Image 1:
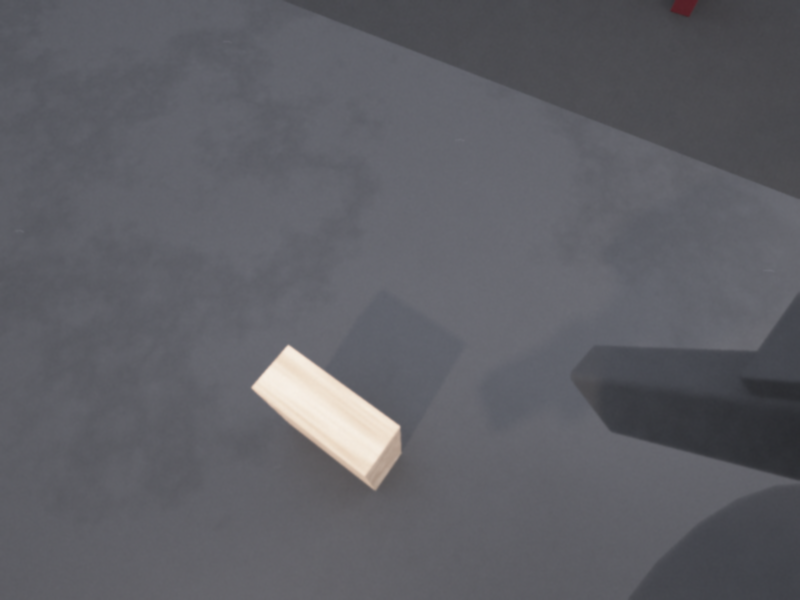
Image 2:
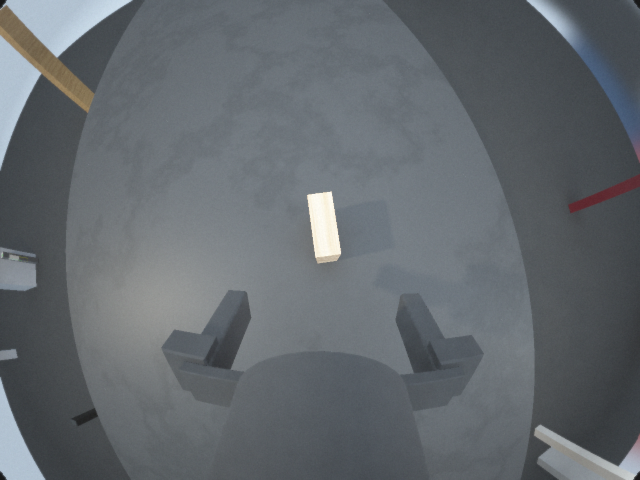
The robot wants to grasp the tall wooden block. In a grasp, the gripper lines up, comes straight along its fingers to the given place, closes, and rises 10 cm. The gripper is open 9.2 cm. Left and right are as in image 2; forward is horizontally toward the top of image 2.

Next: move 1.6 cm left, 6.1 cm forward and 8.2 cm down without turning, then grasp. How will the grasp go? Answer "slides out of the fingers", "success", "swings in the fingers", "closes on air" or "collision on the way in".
success

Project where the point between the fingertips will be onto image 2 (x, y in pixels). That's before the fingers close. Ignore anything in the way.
(307, 234)
